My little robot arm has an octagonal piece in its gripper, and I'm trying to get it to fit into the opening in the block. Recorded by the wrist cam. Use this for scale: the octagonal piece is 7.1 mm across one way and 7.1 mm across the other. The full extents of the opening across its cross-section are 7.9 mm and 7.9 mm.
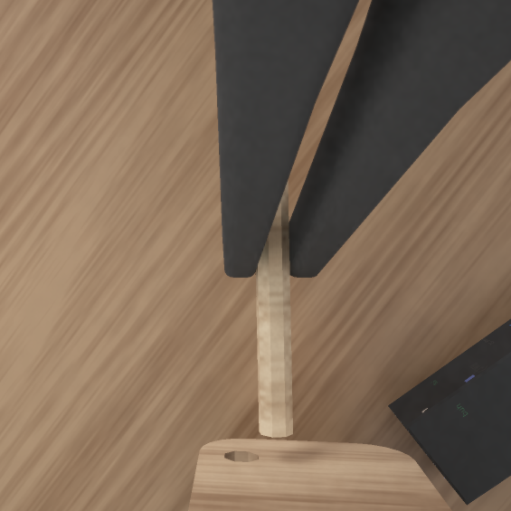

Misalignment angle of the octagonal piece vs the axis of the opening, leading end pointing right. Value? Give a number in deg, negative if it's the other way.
+2
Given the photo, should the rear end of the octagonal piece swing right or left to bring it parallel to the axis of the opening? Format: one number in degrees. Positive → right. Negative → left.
+2
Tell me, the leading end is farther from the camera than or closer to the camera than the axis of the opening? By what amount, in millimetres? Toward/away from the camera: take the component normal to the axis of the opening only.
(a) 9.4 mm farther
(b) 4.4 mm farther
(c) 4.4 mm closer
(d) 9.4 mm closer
c
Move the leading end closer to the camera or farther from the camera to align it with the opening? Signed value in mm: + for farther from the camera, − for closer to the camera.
+4.4
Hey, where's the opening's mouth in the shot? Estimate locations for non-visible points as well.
[241, 456]
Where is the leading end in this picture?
[275, 432]
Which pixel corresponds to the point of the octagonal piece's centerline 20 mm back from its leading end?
[274, 344]
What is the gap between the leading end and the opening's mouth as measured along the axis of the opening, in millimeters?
7.2
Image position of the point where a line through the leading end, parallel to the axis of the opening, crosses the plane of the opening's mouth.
[275, 464]
